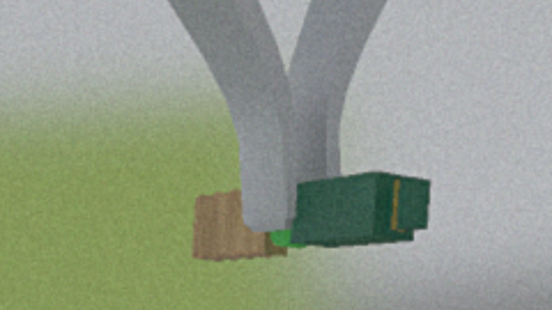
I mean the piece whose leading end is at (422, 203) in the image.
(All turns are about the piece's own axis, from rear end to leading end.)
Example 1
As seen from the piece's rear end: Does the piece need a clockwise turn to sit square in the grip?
yes
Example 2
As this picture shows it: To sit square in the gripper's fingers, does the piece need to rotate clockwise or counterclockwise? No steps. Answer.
counterclockwise
